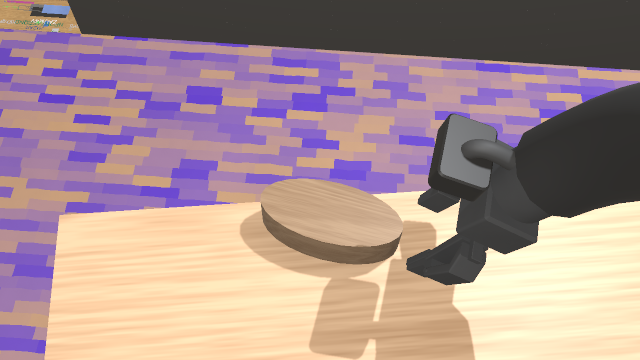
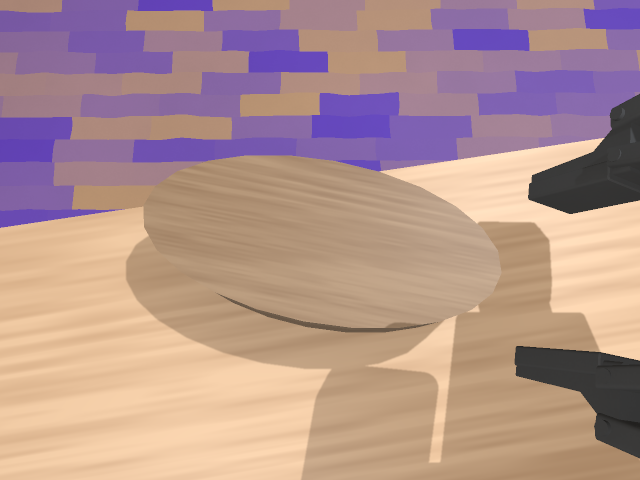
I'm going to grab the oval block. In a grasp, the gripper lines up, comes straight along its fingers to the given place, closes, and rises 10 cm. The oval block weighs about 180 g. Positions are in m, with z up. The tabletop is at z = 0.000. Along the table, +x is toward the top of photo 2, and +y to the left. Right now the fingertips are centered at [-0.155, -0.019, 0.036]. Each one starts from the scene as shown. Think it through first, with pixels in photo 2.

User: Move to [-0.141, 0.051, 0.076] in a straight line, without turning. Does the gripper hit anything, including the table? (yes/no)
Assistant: Path of the gripper's tip: [544, 276] to [375, 215]
Height above the table: 0.036 m to 0.076 m
Nothing is in the way.
Answer: no

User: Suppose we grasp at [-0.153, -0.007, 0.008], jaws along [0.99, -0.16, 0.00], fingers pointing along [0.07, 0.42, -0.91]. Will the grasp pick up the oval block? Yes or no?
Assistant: Open fingertips: [483, 345] and [495, 219]
Their height above the table: 0.008 m
Way in: clear.
The fingers overlap it by 0.006 m from their tips.
They meet a corner or a slope.
That's too steep for friction to hold.
Answer: No
